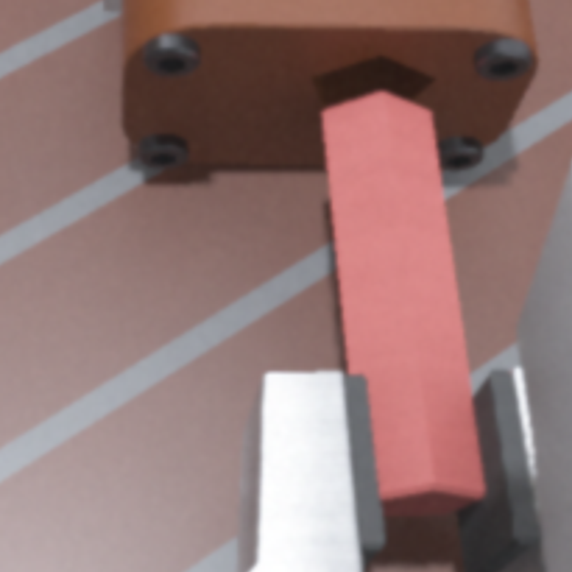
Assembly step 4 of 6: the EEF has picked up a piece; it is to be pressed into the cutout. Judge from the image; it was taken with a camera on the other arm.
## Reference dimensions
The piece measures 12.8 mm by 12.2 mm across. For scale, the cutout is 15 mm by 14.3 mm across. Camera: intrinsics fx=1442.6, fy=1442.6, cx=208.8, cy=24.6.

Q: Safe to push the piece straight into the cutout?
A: Yes. It's lined up and straight, so push it straight in.
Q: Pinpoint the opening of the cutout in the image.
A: (370, 88)
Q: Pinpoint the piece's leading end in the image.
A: (373, 116)
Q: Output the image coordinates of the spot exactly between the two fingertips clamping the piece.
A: (408, 401)
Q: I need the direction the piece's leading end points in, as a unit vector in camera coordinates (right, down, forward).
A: [-0.05, -0.85, 0.52]
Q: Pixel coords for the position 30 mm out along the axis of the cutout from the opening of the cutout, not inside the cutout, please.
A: (393, 328)
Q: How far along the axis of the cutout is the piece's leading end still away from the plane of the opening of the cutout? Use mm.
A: 4 mm
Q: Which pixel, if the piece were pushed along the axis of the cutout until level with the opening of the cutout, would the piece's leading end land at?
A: (370, 88)
